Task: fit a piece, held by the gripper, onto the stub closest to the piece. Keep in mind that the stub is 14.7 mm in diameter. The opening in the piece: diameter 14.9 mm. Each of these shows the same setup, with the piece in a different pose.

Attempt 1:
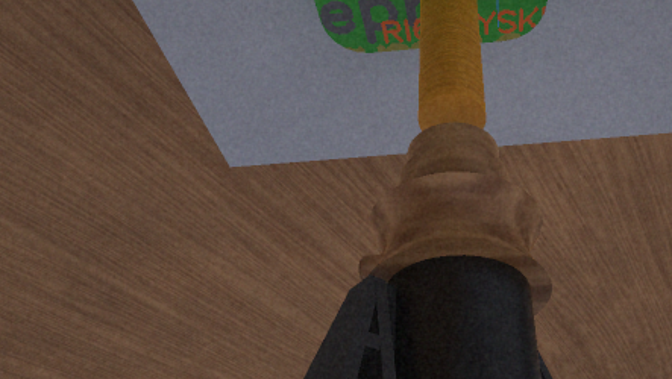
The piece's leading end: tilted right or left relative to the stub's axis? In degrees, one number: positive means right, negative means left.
0
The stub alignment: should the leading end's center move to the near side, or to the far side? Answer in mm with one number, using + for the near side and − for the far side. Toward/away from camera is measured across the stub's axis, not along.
0
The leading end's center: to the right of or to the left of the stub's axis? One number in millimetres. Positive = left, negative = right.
0
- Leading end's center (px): [453, 154]
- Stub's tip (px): [452, 120]
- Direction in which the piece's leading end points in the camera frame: [-0.02, -0.80, 0.59]
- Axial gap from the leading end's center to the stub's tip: 10 mm

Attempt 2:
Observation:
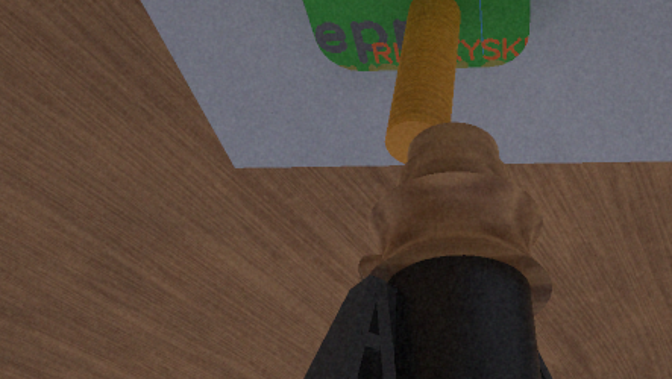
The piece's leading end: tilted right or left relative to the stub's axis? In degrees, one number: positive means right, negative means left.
-5
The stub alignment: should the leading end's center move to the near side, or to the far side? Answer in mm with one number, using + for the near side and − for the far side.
-10
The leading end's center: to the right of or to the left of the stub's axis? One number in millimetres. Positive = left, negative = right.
-8
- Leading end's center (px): [453, 154]
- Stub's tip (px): [416, 144]
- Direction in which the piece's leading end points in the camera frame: [-0.02, -0.80, 0.59]
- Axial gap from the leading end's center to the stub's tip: 11 mm

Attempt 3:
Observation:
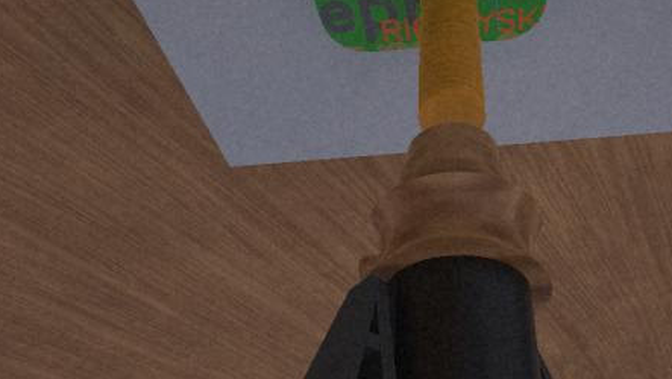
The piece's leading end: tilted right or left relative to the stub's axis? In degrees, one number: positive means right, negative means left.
0
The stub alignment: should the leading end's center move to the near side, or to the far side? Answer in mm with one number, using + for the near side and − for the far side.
0
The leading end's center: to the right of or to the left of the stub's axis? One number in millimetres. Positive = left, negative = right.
0
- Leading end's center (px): [453, 154]
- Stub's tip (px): [452, 118]
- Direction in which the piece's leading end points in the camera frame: [-0.02, -0.80, 0.59]
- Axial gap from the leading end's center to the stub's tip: 11 mm

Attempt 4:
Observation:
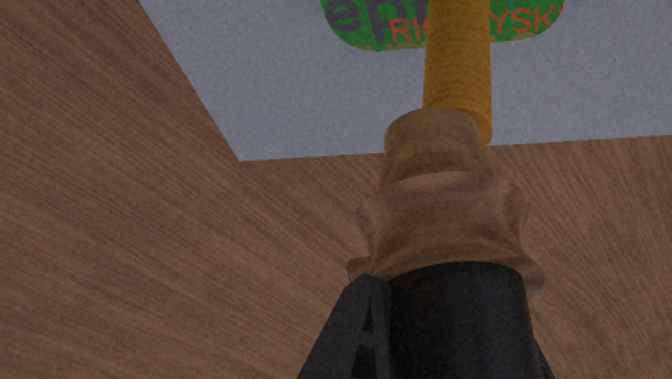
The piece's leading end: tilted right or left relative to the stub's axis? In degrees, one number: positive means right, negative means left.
-8
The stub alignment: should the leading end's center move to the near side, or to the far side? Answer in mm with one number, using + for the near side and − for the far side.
-3
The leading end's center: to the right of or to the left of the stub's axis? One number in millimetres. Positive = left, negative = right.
5
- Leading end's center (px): [431, 137]
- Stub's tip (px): [456, 134]
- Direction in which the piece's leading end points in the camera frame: [-0.12, -0.87, 0.47]
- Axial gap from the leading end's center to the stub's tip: 3 mm

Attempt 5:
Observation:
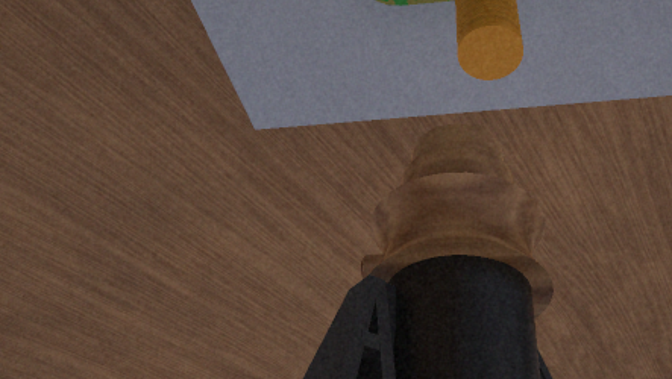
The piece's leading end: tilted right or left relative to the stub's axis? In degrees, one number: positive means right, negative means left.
1
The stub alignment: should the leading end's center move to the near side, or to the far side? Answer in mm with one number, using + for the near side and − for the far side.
6
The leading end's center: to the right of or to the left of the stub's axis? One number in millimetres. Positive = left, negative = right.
8
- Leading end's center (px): [457, 156]
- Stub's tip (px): [490, 54]
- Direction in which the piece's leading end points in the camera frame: [0.00, -0.80, 0.60]
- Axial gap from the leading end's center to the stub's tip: 25 mm

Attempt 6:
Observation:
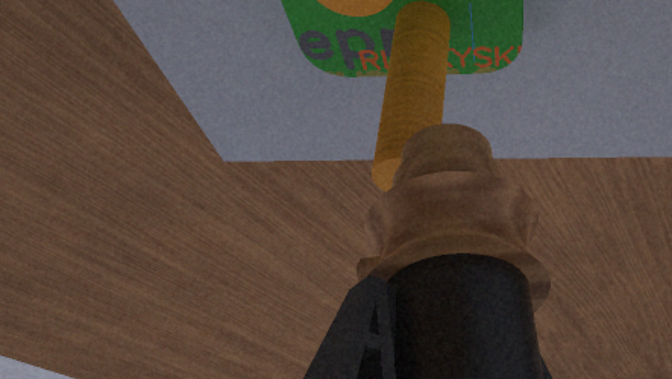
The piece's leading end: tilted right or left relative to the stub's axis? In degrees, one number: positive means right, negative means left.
-6
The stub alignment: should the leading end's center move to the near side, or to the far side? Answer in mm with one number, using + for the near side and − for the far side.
-12
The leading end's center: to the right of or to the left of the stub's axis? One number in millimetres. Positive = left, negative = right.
-9
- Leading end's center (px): [446, 156]
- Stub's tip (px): [404, 178]
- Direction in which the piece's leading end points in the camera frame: [-0.06, -0.79, 0.61]
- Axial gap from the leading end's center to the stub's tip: 2 mm

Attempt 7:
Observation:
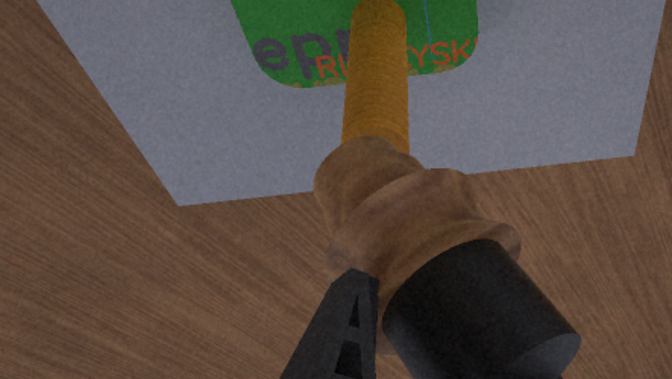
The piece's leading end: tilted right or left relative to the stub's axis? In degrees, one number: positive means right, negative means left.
-30
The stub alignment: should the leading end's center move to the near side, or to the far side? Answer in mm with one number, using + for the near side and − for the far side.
-3
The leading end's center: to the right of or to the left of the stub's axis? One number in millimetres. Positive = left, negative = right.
4
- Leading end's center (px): [355, 173]
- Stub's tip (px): [375, 152]
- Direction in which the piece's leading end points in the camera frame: [-0.55, -0.67, 0.50]
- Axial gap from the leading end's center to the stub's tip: 9 mm
